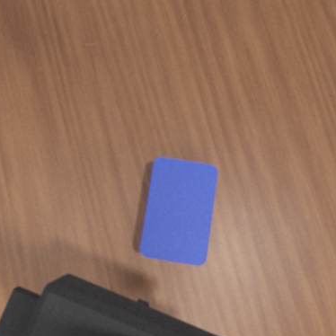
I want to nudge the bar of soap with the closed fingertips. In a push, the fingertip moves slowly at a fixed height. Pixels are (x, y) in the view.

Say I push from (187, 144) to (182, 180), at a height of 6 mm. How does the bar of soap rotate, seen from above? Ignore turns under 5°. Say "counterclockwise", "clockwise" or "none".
none

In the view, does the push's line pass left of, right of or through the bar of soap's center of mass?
Through it

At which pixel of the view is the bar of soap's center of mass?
(178, 211)
